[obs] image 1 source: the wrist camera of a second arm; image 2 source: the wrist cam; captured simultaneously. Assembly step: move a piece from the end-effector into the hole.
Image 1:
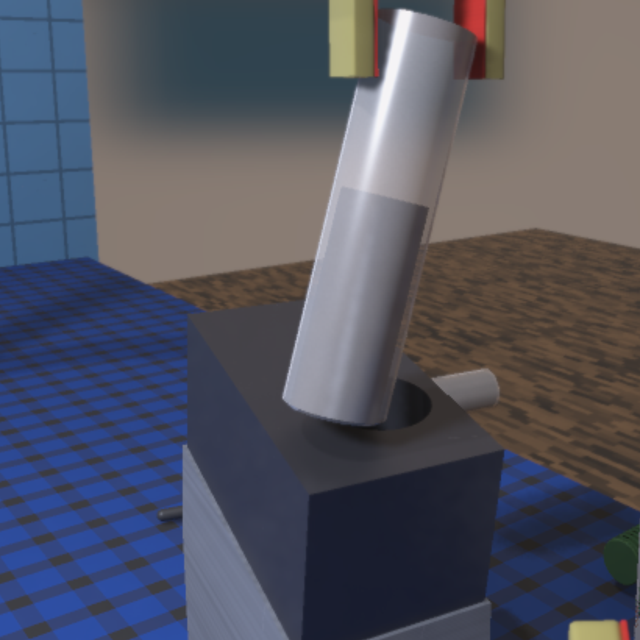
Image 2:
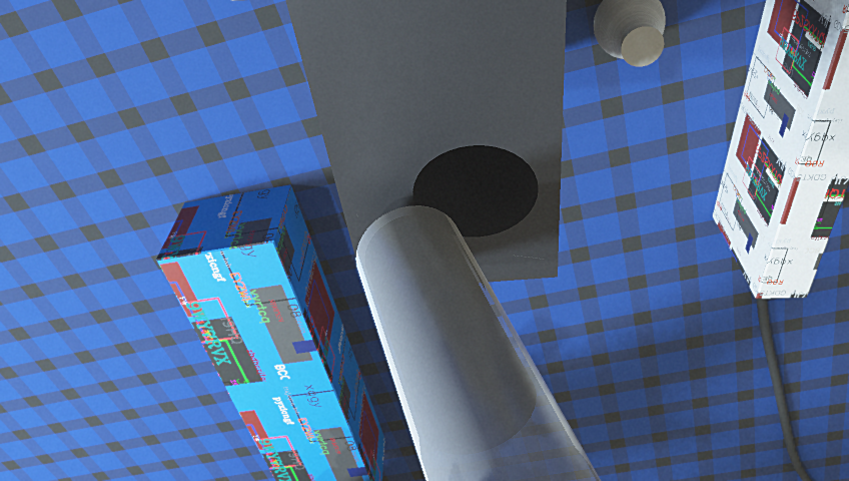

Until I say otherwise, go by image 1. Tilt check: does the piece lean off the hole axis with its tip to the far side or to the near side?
near side

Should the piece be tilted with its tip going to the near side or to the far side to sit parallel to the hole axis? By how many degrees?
far side, 18 degrees
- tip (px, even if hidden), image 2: (408, 250)
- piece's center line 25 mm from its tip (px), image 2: (436, 314)
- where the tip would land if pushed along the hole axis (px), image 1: (332, 433)
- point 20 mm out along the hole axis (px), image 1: (382, 332)
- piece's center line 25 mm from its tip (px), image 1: (357, 311)

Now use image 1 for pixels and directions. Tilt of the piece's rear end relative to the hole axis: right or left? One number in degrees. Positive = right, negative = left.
+9

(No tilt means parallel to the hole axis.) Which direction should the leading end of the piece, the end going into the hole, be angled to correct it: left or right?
right
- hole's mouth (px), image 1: (377, 401)
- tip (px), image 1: (334, 411)
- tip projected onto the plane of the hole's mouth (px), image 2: (408, 231)

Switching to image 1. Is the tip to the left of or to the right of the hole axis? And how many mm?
left, 10.6 mm
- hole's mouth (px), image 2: (475, 194)
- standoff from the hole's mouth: 6.3 mm
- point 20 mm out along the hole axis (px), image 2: (479, 258)

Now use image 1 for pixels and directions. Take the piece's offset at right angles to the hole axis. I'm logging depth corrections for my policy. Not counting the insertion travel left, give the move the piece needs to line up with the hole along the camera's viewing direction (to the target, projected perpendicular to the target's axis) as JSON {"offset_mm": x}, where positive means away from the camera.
{"offset_mm": 17.0}

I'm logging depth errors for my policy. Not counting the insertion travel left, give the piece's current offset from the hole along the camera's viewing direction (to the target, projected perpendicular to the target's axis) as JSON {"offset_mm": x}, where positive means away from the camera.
{"offset_mm": -17.0}

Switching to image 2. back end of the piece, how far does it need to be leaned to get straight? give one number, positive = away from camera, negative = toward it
+13°

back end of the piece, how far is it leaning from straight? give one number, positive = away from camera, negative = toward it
-13°
